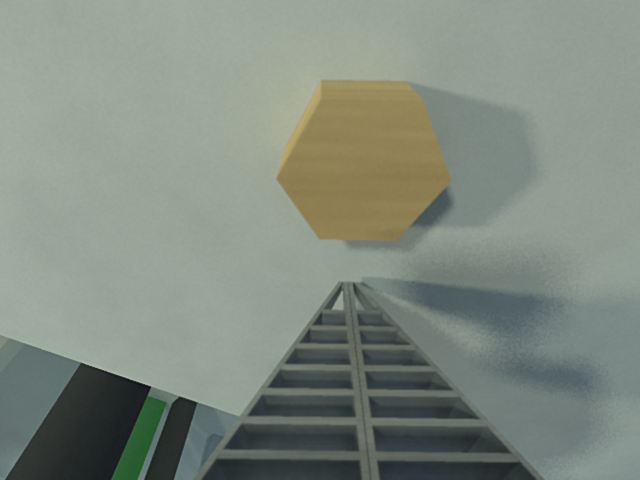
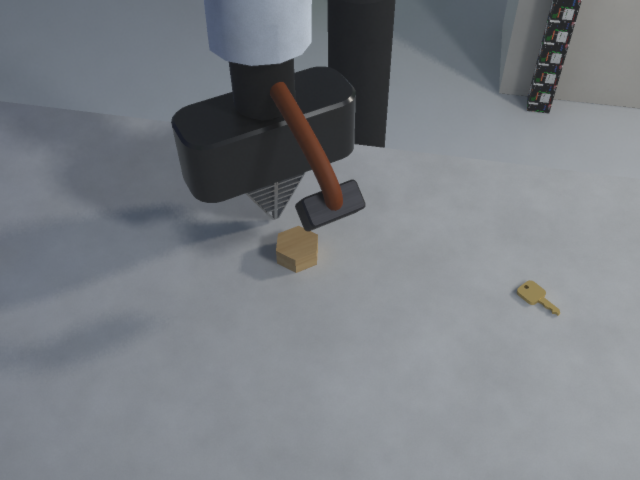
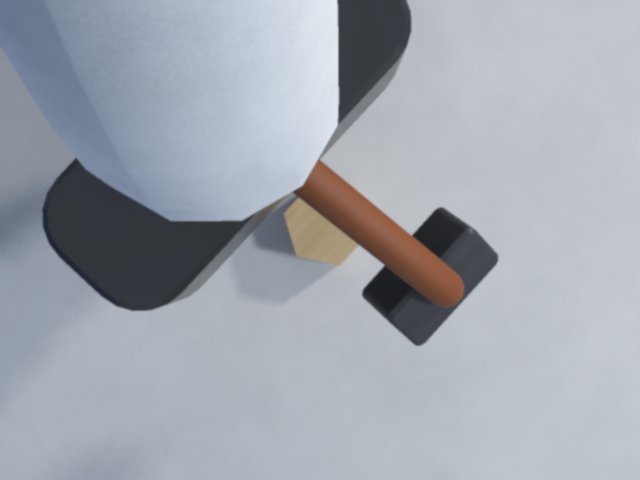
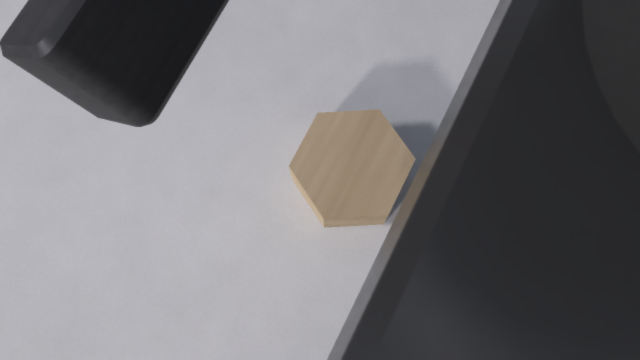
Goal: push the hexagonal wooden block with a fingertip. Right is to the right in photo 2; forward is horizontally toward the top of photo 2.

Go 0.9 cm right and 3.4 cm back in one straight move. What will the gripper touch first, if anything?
The hexagonal wooden block
